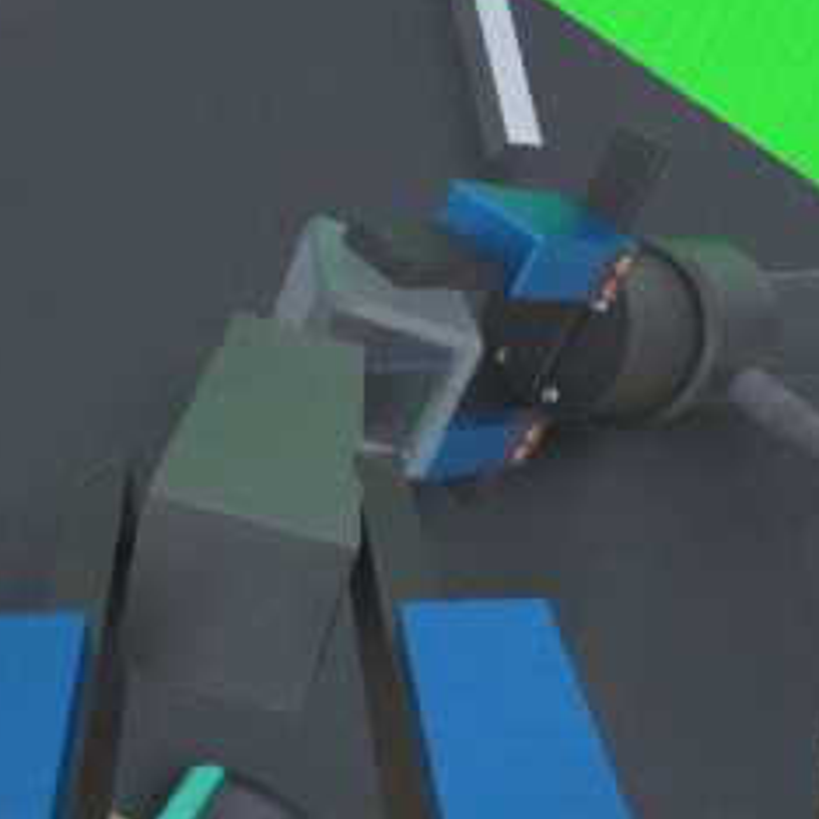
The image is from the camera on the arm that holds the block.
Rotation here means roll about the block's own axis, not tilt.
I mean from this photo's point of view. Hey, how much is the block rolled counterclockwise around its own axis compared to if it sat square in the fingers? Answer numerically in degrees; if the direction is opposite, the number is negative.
-15
